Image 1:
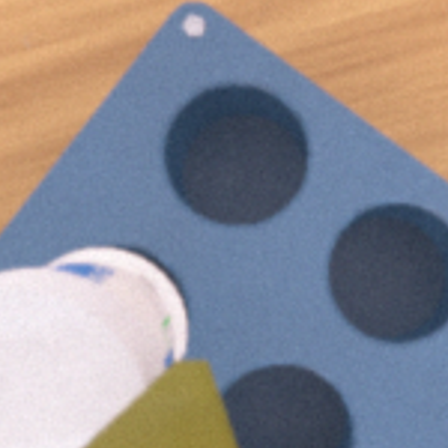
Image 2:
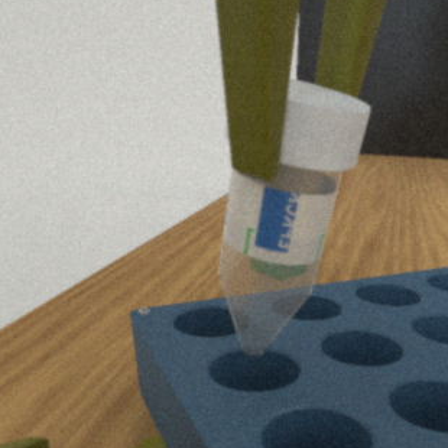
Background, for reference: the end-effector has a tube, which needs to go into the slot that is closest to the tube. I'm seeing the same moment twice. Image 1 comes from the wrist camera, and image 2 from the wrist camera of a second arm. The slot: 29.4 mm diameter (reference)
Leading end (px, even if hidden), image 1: (132, 300)
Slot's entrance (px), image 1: (113, 317)
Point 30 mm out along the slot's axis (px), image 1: (80, 320)
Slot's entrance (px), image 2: (254, 367)
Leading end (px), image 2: (252, 349)
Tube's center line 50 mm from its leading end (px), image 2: (281, 197)
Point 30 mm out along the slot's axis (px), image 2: (255, 276)
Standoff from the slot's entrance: 3.7 mm
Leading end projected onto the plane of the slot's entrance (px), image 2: (252, 359)
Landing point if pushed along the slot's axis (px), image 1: (135, 300)
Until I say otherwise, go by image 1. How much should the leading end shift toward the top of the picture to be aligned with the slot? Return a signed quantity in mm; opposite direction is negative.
-3.5
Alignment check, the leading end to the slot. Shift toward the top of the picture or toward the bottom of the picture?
Down
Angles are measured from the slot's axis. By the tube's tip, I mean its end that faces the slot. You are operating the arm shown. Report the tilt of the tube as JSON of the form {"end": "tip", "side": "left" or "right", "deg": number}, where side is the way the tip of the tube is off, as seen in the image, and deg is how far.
{"end": "tip", "side": "right", "deg": 2}
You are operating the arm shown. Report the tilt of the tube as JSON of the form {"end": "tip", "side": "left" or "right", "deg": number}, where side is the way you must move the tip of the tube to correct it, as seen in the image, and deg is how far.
{"end": "tip", "side": "left", "deg": 2}
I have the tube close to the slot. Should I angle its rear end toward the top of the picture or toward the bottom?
Top
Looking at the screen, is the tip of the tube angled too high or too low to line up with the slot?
Too high
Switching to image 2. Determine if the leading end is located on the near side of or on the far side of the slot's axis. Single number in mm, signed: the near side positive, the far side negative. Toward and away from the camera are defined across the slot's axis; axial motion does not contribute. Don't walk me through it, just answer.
-5.5
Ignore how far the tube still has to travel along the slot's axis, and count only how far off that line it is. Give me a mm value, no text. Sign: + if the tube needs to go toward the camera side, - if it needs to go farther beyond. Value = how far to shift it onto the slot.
5.5
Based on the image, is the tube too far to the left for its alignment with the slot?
Yes
